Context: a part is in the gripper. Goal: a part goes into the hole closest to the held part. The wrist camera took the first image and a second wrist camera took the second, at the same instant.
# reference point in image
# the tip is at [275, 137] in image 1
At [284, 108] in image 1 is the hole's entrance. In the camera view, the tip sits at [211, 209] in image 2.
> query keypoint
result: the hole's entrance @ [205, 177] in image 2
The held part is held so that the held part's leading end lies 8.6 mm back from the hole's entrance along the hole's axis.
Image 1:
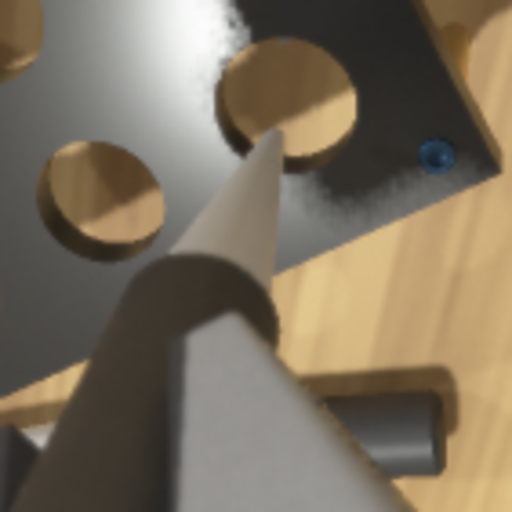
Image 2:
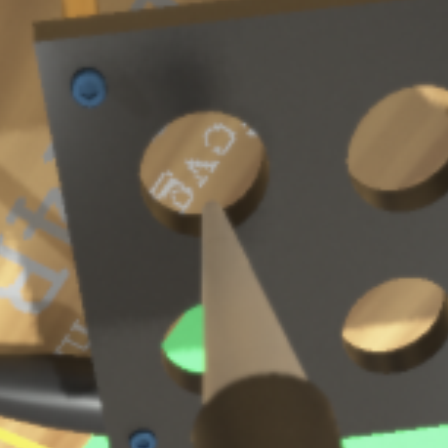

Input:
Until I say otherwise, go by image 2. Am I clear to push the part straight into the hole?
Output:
Yes. It's lined up and straight, so slide it straight in.
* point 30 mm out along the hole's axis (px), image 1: [239, 218]
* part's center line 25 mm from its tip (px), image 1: [235, 236]
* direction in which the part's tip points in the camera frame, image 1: [0.23, -0.53, 0.82]
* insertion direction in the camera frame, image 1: [0.23, -0.53, 0.82]
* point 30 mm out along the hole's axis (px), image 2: [236, 310]
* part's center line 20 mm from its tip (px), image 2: [233, 301]
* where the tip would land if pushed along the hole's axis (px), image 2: [203, 175]
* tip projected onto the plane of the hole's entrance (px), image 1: [286, 109]
